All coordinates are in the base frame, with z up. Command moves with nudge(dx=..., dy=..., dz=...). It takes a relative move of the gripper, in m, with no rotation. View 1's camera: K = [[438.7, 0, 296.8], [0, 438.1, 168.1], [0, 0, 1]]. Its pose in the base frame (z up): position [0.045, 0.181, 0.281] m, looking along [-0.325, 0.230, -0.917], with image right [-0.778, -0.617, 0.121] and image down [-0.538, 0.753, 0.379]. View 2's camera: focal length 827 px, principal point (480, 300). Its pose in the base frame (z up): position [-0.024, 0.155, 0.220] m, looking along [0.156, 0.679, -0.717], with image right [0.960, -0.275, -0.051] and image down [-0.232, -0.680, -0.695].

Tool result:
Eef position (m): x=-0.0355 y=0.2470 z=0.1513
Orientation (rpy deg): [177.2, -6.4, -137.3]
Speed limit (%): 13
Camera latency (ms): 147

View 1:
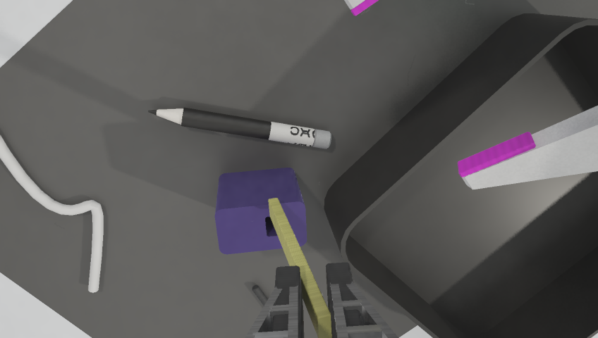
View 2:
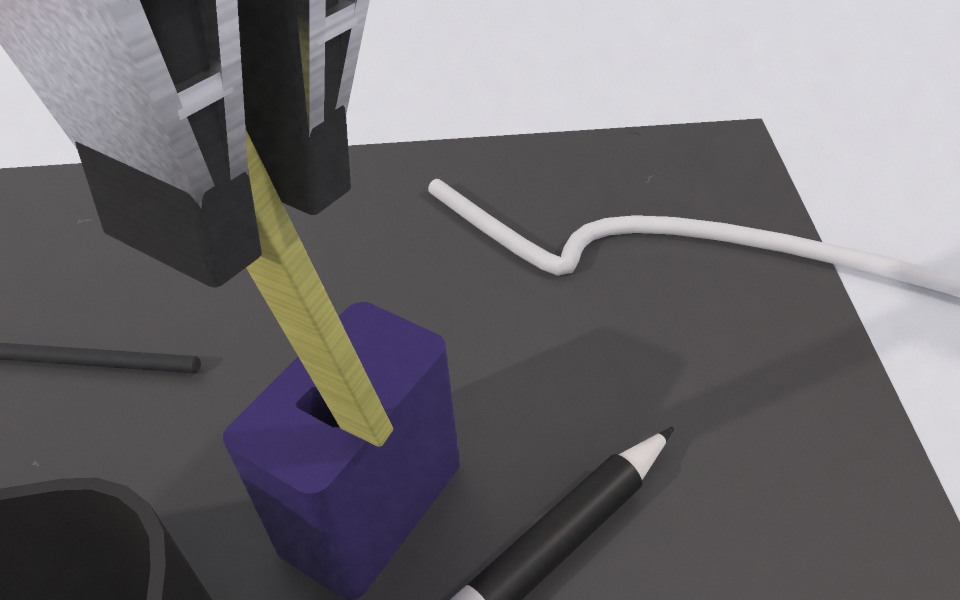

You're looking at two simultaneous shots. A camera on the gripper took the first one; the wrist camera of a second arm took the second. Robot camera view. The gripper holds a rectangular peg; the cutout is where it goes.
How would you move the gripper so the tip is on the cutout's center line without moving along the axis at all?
nudge(dx=-0.0071, dy=0.0106, dz=0.0000)
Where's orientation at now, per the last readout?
[177.2, -6.4, -137.3]
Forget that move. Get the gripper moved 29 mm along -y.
nudge(dx=0.0000, dy=-0.0290, dz=0.0000)
